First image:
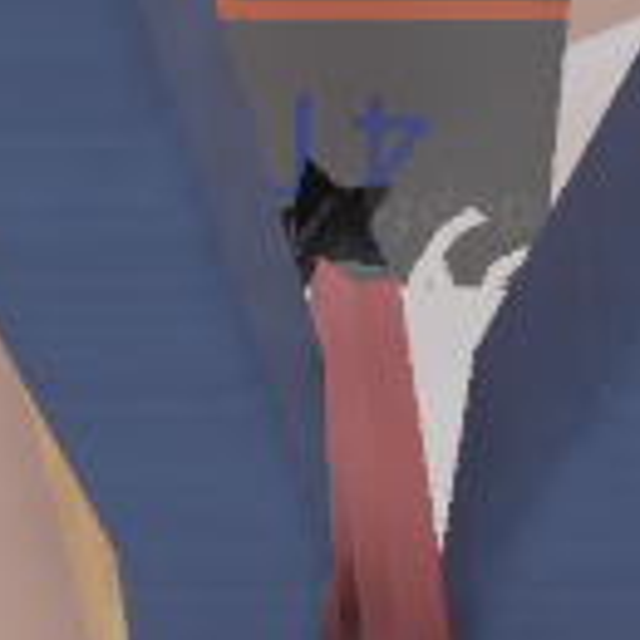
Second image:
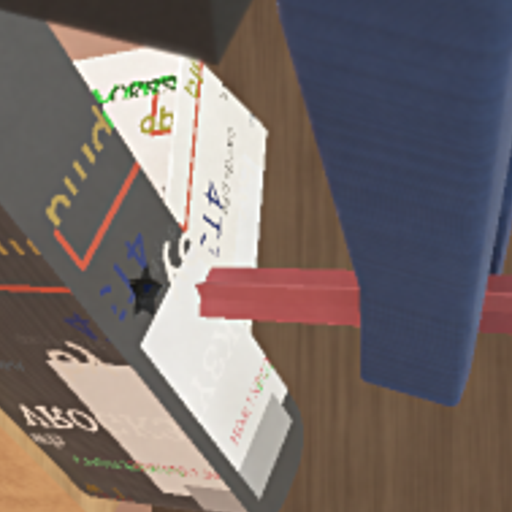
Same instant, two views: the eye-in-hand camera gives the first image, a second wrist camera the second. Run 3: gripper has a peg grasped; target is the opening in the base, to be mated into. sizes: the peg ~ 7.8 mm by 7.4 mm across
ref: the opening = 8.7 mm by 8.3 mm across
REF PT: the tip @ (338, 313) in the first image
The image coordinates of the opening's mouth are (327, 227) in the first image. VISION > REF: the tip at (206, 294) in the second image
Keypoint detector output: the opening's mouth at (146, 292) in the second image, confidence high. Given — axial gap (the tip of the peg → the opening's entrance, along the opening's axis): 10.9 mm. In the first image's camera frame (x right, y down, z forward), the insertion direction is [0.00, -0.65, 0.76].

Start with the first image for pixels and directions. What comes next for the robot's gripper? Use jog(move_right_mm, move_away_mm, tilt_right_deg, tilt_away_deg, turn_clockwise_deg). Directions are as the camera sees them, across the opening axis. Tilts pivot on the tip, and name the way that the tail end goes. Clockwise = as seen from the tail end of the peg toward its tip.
jog(-0.1, 0.0, 0, 0, 0)
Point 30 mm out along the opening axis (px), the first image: (357, 485)
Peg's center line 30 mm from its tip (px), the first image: (371, 596)
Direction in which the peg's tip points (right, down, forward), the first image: [0.00, -0.65, 0.76]
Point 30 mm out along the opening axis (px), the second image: (322, 300)
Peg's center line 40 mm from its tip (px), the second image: (462, 305)
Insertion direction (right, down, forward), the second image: [-0.88, -0.09, 0.47]
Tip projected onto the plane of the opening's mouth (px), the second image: (146, 292)
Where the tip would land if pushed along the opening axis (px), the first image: (328, 226)
